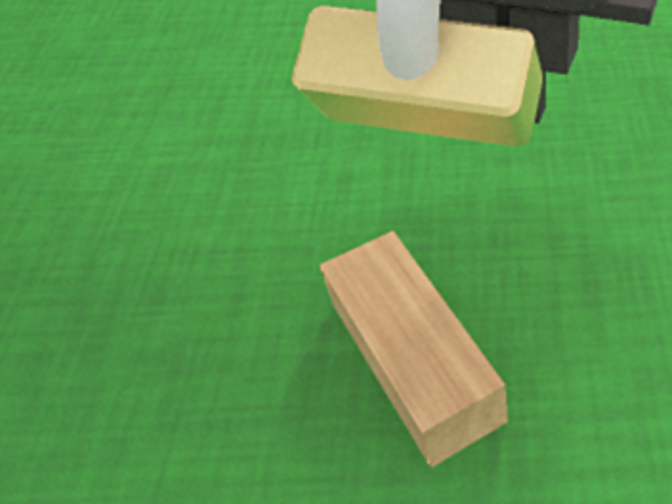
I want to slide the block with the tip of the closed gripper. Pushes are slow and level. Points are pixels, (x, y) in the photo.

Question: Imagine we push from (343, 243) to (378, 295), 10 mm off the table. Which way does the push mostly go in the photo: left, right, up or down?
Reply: down

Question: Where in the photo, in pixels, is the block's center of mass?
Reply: (410, 341)

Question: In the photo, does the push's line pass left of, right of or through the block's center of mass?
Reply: Through it

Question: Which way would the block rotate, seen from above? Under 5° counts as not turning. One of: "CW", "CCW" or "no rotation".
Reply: no rotation
